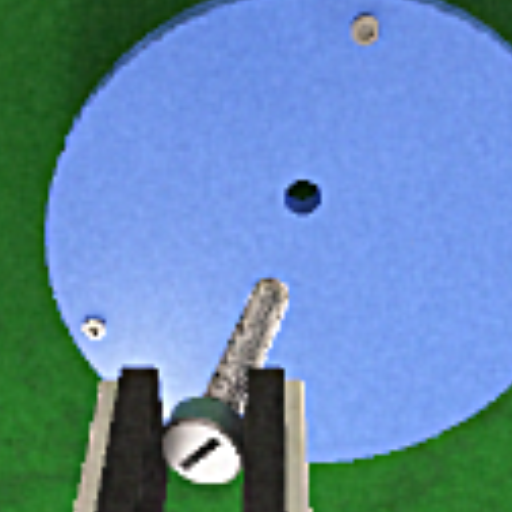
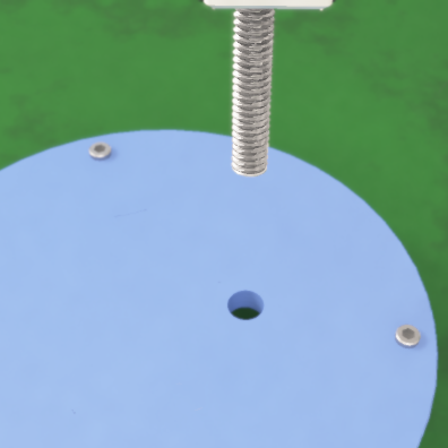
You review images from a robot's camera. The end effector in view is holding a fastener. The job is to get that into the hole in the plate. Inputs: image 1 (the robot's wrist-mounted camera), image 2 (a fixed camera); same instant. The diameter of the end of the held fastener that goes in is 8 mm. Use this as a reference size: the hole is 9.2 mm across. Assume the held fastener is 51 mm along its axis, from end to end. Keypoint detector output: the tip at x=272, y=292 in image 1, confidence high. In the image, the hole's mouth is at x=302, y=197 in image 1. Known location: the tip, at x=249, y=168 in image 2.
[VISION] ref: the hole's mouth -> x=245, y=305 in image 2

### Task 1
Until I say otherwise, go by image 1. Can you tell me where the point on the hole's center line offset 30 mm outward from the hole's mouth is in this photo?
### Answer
x=306, y=266

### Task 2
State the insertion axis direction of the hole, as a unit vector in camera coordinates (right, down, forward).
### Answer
[0.00, -0.69, 0.72]

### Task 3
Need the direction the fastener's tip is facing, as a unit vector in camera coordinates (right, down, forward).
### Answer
[0.25, -0.66, 0.71]

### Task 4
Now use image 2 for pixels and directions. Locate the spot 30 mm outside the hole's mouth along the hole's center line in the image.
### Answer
x=248, y=226

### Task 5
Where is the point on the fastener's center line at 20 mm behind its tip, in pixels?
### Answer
x=252, y=83

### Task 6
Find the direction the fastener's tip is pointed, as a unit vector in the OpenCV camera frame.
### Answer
[-0.07, 0.79, 0.61]

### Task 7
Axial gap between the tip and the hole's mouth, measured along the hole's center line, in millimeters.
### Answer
40 mm

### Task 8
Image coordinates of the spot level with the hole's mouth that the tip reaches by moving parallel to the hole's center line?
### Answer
x=245, y=280

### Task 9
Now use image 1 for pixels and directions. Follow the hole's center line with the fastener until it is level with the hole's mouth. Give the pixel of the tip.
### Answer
x=271, y=196

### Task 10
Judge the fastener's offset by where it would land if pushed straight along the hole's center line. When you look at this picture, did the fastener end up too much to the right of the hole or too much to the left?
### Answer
left

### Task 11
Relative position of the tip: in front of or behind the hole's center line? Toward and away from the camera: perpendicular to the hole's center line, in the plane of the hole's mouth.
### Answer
In front

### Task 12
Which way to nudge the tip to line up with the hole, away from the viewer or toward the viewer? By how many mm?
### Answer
Away, 1 mm

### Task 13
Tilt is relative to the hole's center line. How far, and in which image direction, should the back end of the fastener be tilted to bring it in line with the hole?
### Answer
14° to the right

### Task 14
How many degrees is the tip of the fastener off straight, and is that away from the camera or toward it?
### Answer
2°, away from the camera

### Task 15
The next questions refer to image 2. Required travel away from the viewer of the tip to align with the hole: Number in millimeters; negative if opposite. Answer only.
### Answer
-8

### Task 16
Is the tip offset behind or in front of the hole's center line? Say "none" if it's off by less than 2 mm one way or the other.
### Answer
Behind
